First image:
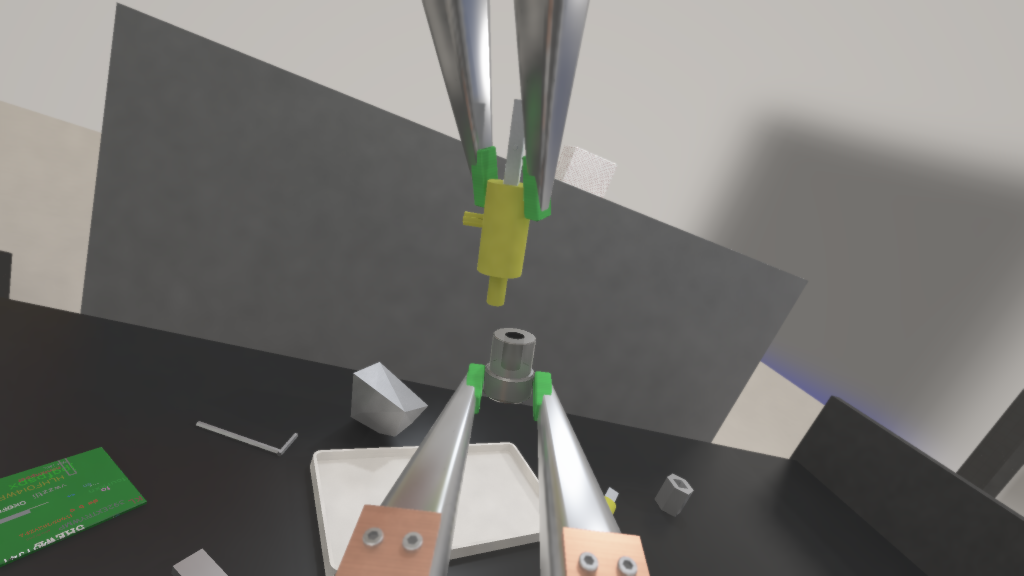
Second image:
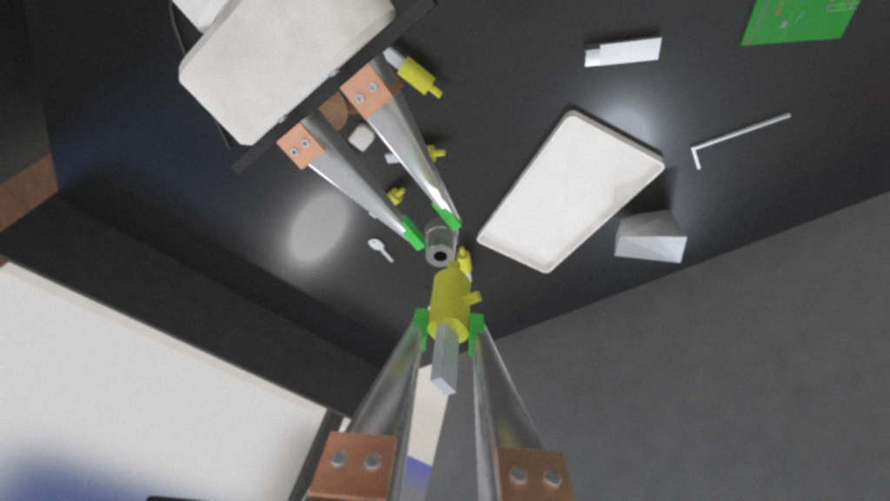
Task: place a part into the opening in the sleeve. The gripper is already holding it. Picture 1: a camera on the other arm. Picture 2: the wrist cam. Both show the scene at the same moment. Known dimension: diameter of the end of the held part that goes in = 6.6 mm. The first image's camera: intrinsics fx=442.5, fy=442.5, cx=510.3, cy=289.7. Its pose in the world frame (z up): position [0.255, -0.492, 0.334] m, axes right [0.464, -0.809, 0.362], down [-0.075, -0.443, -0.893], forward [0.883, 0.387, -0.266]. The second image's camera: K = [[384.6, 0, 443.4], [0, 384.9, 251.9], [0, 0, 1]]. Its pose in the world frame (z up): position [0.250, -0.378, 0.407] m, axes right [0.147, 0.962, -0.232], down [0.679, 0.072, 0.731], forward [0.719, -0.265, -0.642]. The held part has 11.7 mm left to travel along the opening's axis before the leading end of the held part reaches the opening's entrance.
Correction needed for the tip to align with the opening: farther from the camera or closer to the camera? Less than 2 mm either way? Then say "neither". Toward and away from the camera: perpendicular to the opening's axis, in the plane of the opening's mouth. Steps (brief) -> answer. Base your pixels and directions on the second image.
The second image: tip at [453, 264], opening at [440, 256]
The first image: tip at [495, 303], opening at [514, 335]
Let g be the gap along the axis, d the offset away from the second image's camera, and s the offset to the right in the second image
s ≈ 7.3 mm
In the second image it looks 3.8 mm out along the axis: 0.67 g + 0.74 d - 0.02 s = 3.8
In the first image it looks 10.9 mm out along the axis: 0.94 g + 0.29 d + 0.2 s = 10.9
Solving: g = 11.7 mm, d = -5.2 mm
So: Farther
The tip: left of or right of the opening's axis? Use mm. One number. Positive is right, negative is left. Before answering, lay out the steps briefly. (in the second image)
Tip at [453, 264], opening at [440, 256]
Gap along the axis ≈ 11.7 mm
Pushed straight in, it lands at [454, 249]
Its miss has a component of 13.5 px right
Scale that way ≈ 1.85 px/mm
Offset = 13.5 / 1.85 = 7.3 mm
So: 7.3
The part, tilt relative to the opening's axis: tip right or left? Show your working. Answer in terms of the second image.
Tip at [453, 264]
50 mm back along its center line: [447, 342]
If it were straight, that would be at [453, 346]
The difference has a component of 6.3 px left
At about 2.41 px/mm, that's 6.3 / 2.41 = 2.6 mm
Its tail end leans asin(2.6 / 50) = 3° that way, so its tip points right
So: Right
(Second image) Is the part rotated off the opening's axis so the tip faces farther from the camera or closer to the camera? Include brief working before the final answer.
If it were straight, the part would be seen about 43° from end-on
It's seen about 40° from end-on
Its tail end leans 43 - 40 = 3° closer to the camera, so its tip points farther from the camera
So: Farther
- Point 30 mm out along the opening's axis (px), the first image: [525, 258]
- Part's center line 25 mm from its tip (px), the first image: [504, 237]
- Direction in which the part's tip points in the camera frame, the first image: [-0.14, 0.94, 0.32]
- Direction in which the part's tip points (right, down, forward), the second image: [0.08, -0.62, 0.78]
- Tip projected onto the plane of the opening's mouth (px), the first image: [491, 332]
